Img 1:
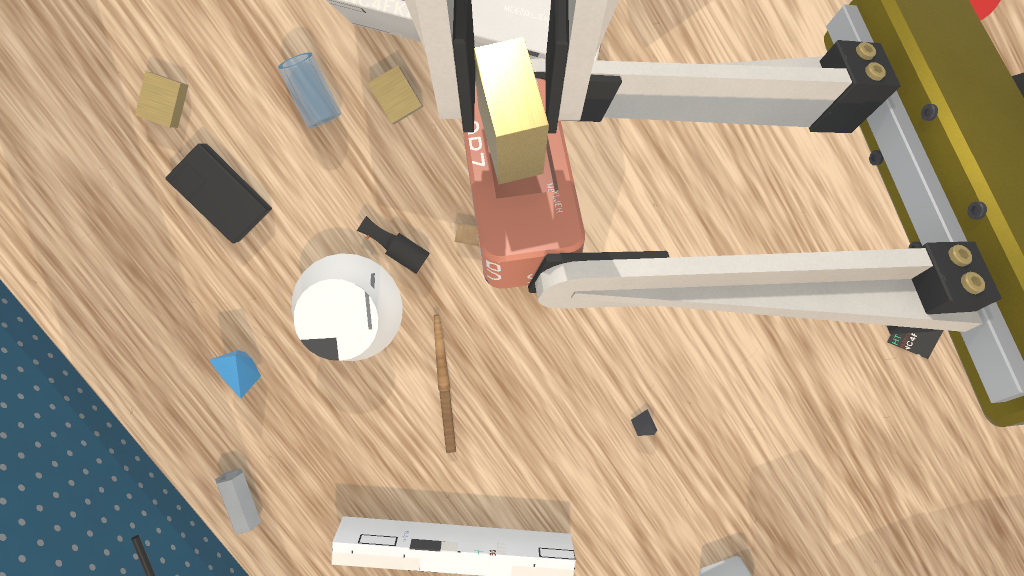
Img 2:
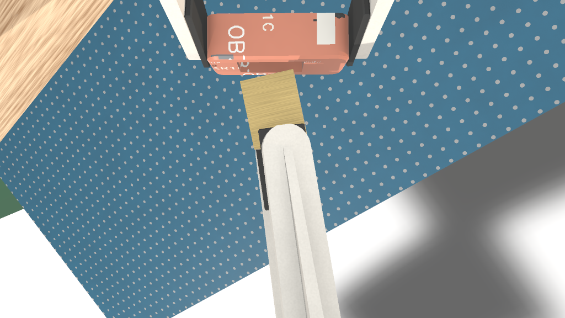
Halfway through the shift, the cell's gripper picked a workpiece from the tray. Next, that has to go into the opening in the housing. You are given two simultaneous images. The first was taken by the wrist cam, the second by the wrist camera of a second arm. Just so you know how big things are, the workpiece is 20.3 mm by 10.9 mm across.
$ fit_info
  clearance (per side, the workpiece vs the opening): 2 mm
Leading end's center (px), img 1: [510, 140]
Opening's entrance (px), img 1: [519, 152]
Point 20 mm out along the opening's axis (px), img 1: [519, 98]
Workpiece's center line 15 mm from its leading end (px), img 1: [510, 111]
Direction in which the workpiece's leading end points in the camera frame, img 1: [0.00, 0.22, 0.98]
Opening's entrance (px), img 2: [270, 67]
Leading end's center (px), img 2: [268, 77]
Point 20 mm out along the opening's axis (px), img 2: [271, 119]
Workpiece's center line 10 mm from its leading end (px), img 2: [273, 103]
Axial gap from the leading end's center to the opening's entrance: 3.5 mm
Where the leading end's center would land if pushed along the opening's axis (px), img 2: [267, 68]
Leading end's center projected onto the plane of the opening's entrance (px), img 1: [510, 149]
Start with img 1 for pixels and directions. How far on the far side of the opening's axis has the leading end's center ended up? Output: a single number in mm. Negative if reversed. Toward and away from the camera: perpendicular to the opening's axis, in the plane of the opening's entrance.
0.9
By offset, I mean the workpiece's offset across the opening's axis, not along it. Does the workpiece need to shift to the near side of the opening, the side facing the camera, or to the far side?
near
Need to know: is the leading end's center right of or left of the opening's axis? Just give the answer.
Left
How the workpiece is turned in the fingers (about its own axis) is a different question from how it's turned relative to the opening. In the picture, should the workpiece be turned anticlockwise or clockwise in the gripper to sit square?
clockwise
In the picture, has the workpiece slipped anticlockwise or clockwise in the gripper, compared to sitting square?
anticlockwise
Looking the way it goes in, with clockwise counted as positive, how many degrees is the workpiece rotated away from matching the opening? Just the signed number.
-6
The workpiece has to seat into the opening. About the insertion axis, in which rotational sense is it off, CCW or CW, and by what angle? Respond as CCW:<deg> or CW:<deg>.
CCW:6
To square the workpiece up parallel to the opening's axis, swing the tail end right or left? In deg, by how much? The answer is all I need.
0 degrees
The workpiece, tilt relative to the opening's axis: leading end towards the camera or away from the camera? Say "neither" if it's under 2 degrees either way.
Away
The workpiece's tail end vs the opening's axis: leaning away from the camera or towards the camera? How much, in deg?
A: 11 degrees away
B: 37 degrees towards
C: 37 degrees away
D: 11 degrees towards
D
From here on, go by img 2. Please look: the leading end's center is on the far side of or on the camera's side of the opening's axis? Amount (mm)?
2.1 mm to the far side
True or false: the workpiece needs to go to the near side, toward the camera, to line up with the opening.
True
